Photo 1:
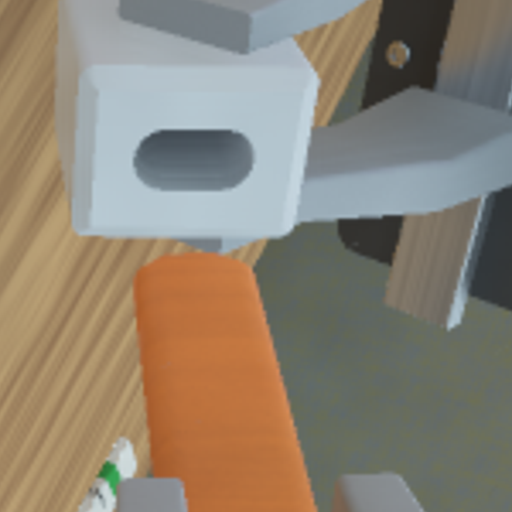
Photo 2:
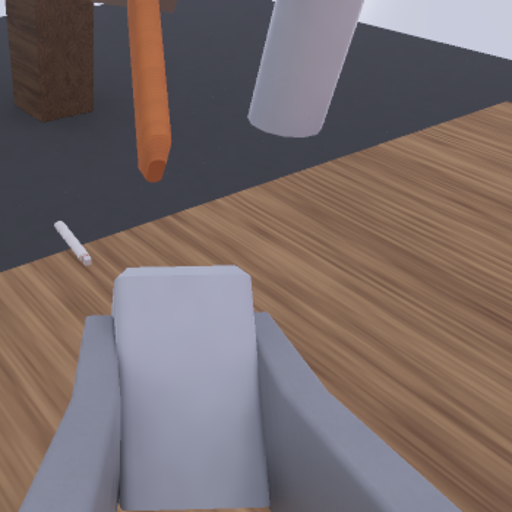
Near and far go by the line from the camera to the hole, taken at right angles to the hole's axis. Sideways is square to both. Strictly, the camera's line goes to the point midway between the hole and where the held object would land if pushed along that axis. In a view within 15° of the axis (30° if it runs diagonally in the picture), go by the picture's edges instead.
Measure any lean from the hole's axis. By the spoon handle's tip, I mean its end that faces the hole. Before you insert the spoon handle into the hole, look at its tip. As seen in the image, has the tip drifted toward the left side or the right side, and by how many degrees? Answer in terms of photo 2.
The right side, 2 degrees
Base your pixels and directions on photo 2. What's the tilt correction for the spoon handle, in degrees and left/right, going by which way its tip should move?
2° left
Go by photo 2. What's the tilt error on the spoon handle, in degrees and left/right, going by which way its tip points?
2° right
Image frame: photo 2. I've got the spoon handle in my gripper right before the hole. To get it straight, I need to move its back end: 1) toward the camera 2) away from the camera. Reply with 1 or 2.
1
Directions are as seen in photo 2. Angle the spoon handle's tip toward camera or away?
away
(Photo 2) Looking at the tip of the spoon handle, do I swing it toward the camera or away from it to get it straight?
Away
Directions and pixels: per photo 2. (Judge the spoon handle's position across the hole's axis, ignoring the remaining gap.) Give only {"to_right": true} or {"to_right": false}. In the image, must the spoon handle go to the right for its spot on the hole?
{"to_right": true}
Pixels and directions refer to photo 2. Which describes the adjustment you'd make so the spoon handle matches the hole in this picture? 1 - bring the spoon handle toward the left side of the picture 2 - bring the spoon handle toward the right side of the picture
2
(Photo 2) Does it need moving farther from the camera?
No.
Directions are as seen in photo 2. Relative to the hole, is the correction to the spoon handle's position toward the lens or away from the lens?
Toward the lens
